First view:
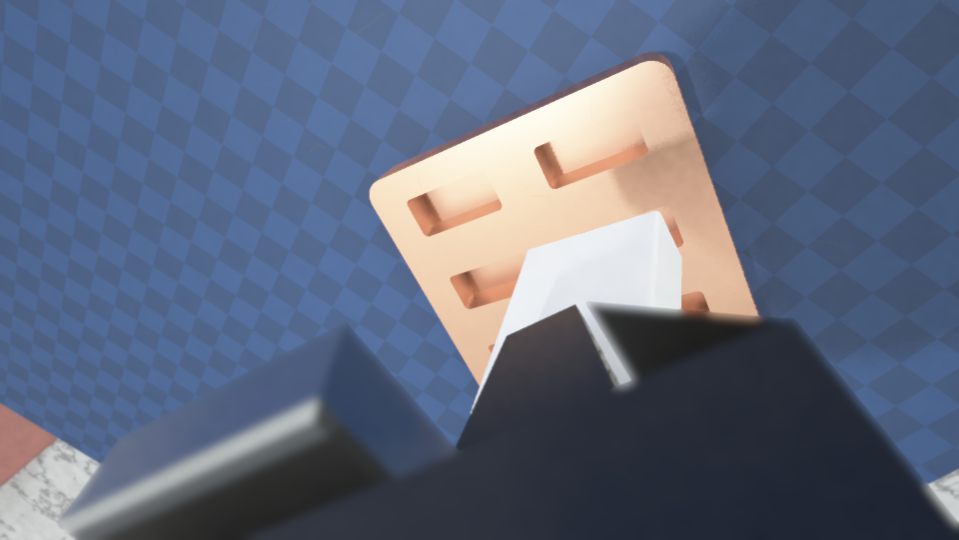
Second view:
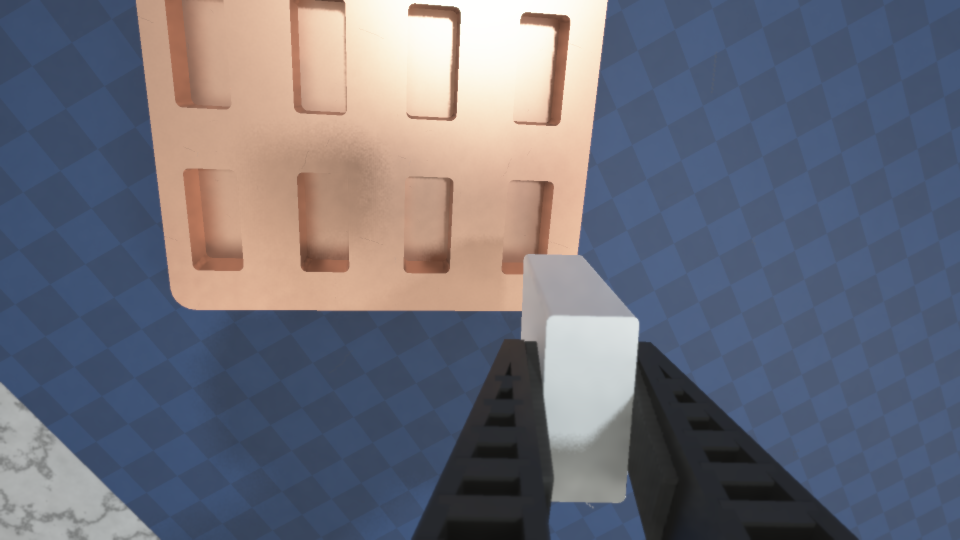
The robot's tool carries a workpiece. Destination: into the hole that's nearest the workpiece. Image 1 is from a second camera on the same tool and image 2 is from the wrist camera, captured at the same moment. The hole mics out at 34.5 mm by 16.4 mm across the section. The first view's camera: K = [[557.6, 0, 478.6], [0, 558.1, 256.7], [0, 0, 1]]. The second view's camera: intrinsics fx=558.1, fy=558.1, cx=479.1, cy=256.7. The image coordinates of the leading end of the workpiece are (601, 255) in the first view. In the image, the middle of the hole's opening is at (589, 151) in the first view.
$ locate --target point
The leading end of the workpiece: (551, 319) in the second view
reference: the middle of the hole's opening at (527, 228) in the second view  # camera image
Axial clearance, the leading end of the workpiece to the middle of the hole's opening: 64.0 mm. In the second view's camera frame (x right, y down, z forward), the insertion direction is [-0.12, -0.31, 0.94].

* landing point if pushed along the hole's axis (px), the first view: (613, 163)
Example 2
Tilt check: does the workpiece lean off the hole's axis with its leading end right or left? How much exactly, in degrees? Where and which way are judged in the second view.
7.4 degrees right
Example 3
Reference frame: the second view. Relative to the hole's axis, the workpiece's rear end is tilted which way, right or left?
left
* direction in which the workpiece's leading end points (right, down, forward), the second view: [0.00, -0.20, 0.98]
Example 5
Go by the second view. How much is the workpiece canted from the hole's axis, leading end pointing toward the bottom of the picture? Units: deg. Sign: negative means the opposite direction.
+6.7
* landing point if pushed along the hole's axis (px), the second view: (507, 244)
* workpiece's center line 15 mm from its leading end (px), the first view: (593, 298)
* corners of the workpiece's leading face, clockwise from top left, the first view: (525, 250), (659, 209), (683, 260), (553, 294)
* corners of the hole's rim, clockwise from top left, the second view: (508, 179), (554, 181), (545, 274), (501, 274)
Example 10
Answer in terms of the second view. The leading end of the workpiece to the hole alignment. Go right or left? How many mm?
7.2 mm right
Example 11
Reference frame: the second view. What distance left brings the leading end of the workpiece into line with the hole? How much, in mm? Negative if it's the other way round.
-7.2
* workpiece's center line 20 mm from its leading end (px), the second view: (562, 348)
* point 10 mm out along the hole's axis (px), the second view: (533, 236)
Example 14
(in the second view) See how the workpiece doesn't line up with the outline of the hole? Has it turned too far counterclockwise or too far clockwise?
counterclockwise
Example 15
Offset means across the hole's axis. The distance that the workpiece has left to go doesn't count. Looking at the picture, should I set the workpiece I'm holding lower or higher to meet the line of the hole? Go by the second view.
higher
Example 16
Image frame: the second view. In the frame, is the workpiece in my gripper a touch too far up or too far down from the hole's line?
down
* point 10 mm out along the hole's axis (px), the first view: (586, 161)
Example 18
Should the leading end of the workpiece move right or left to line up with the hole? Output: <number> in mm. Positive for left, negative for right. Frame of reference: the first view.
+8.5
